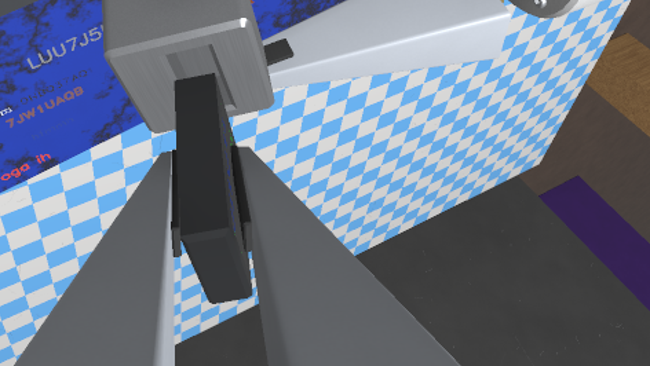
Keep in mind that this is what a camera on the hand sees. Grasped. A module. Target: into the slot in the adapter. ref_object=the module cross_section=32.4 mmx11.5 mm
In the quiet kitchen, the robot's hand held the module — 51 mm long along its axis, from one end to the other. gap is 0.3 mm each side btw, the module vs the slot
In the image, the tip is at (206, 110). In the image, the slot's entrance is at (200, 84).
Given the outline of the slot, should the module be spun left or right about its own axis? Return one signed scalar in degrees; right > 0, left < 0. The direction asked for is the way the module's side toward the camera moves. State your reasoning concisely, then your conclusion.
Across its tip, its midline runs from (191, 113) to (221, 108)
Matched to the slot, that would run from (191, 113) to (221, 107)
So it's rolled about 2° right
So: -2
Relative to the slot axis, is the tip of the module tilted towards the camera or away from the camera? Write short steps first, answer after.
If it were straight, the module would be seen about 59° from end-on
It's seen about 49° from end-on
Its rear end leans 59 - 49 = 10° towards the camera, so its tip points away from the camera
So: Away
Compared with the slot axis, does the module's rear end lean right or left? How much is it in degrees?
3 degrees left
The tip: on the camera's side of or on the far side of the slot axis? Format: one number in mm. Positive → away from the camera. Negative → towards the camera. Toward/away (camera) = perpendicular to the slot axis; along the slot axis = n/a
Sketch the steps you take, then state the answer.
Tip at (206, 110), slot at (200, 84)
Gap along the axis ≈ 5.8 mm
Pushed straight in, it lands at (204, 94)
Its miss has a component of 10.3 px away from the camera
Scale that way ≈ 1.86 px/mm
Offset = 10.3 / 1.86 = 5.5 mm
So: 5.5
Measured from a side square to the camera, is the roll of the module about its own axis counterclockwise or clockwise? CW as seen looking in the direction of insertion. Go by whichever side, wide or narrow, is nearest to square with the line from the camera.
Counterclockwise
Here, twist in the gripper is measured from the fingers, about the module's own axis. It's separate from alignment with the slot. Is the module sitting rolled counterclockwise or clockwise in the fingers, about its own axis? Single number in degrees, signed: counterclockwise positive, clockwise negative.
10
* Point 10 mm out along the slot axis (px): (204, 113)
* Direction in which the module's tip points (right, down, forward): [-0.08, -0.67, 0.74]
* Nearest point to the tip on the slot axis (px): (202, 101)
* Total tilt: 10 degrees
